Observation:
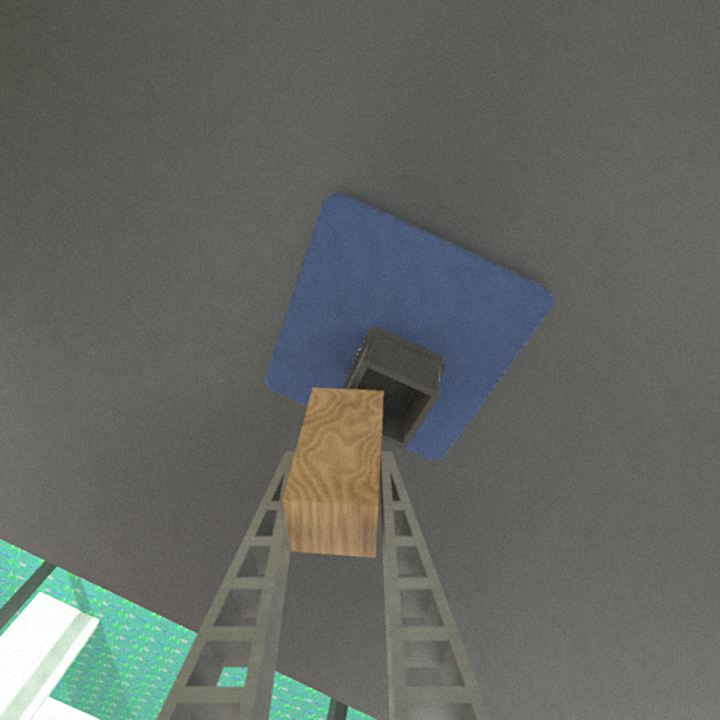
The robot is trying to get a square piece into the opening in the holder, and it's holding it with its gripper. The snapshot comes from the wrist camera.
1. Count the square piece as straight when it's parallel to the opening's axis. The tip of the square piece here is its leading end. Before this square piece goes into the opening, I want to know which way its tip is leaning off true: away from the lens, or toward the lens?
Toward the lens
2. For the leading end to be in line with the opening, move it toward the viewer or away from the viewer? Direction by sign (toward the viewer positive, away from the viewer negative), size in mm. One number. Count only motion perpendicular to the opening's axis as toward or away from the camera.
5.3
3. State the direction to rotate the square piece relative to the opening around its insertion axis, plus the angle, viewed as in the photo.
clockwise, 21.0°
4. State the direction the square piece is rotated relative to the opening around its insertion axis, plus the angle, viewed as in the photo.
counterclockwise, 21.0°
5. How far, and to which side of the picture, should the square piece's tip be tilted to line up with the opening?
7.2° to the right
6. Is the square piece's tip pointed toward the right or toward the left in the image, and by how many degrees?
Toward the left, 7.2°
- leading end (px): (348, 415)
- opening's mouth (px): (385, 407)
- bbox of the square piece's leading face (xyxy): [312, 387, 383, 440]
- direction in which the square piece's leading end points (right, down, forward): [0.08, -0.58, 0.81]
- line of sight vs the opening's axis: 36.5°
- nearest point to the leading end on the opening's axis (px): (383, 414)
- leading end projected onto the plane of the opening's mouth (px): (351, 407)
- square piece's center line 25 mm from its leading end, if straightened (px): (333, 458)
